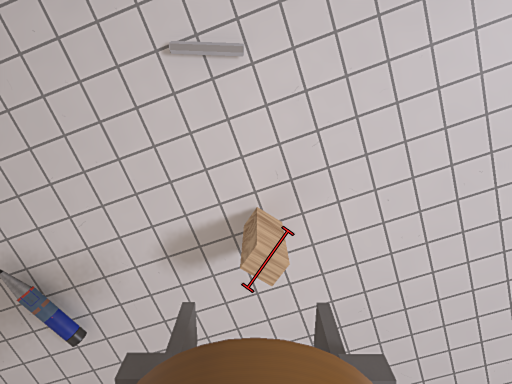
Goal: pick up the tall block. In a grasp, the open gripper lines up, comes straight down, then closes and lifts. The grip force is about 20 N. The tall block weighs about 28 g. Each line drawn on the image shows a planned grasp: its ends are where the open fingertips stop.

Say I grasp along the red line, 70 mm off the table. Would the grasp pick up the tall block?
Yes.
